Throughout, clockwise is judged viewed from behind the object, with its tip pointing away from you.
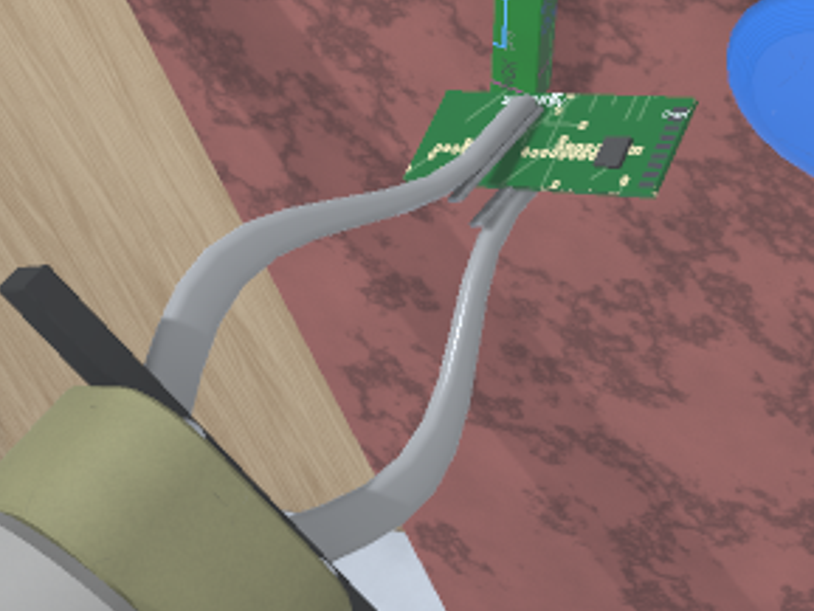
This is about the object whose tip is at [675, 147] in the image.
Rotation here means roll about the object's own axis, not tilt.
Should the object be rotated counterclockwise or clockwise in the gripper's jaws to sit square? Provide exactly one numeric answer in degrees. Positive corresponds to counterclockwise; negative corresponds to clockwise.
15
